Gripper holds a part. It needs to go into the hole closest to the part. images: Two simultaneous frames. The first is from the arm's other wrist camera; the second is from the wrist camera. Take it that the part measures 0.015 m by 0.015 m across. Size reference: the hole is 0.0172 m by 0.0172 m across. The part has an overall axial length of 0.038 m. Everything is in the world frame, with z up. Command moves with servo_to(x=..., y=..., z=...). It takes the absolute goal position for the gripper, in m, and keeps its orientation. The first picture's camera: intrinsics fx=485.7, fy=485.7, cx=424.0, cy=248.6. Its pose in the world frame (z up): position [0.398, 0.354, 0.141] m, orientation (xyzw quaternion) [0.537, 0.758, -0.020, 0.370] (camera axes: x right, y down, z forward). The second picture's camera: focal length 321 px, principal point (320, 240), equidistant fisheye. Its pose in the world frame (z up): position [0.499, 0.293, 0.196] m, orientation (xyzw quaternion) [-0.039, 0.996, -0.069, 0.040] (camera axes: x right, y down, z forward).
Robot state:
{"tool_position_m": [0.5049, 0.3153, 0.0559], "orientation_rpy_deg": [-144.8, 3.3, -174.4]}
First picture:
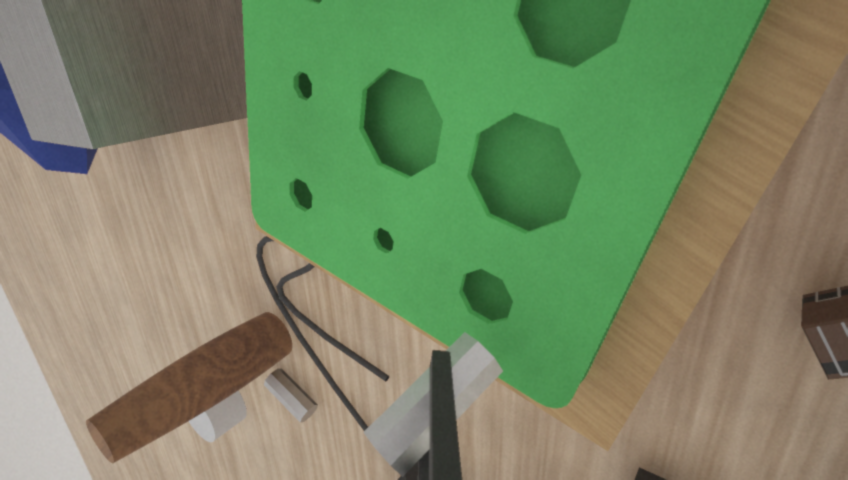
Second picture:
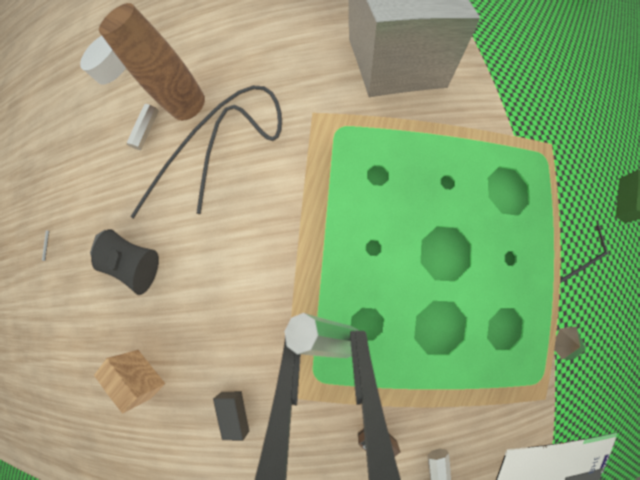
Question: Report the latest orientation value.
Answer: [-144.8, 3.3, -174.4]
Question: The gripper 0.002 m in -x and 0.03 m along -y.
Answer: servo_to(x=0.5029, y=0.2853, z=0.0559)
